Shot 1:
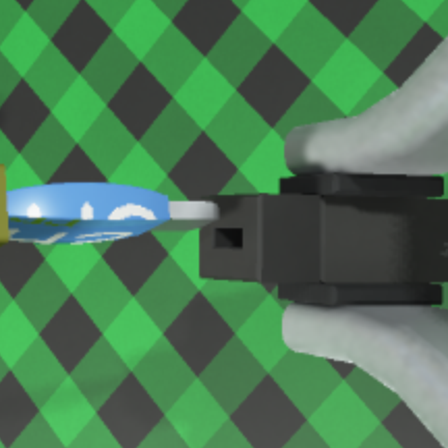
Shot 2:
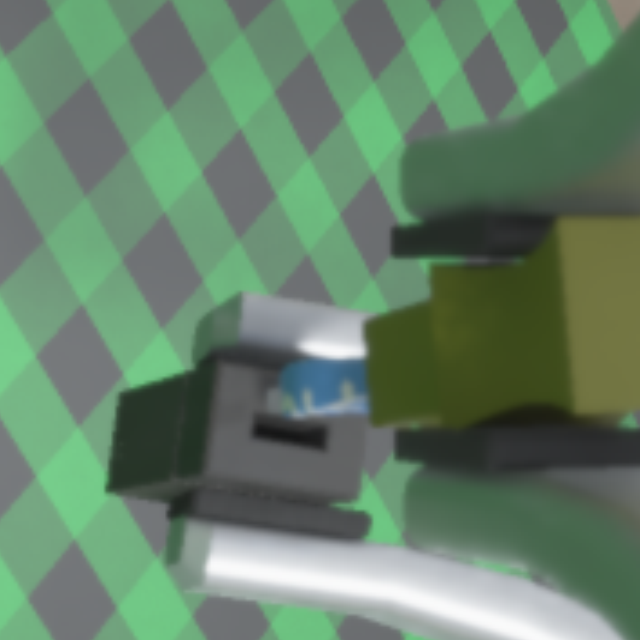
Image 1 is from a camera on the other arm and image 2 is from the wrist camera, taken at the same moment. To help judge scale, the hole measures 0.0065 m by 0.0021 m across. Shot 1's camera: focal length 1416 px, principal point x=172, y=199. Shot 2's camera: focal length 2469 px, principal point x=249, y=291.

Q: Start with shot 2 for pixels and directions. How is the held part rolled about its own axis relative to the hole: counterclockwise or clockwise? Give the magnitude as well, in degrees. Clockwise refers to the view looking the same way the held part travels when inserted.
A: Counterclockwise, 12°

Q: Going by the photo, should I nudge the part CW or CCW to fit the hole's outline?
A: Nudge it 12° CW.
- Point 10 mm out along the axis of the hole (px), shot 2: x=337, y=421
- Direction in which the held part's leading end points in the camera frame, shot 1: [0.89, 0.02, 0.45]
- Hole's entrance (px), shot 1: x=227, y=237
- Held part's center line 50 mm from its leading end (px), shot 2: x=595, y=328

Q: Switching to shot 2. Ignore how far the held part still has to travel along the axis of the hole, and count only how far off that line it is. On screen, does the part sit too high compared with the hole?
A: Yes
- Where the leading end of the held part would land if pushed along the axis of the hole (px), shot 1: x=225, y=217
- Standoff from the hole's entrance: 2.2 mm

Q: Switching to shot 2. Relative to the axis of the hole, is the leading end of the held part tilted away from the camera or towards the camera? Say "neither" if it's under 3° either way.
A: neither
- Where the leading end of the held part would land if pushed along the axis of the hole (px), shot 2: x=289, y=404
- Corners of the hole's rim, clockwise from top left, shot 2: x=254, y=411, x=329, y=425, x=326, y=450, x=251, y=437

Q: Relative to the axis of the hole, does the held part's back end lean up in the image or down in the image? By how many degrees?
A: 0°
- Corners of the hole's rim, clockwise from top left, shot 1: x=213, y=227, x=242, y=227, x=241, y=247, x=212, y=246
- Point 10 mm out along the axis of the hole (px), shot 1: x=143, y=236
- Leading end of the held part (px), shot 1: x=207, y=217
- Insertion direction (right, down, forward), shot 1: [0.89, 0.02, 0.45]
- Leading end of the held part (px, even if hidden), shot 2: x=299, y=401
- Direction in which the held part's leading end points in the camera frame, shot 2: [-0.35, 0.13, 0.93]
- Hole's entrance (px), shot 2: x=290, y=431
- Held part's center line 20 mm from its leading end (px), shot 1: x=34, y=213
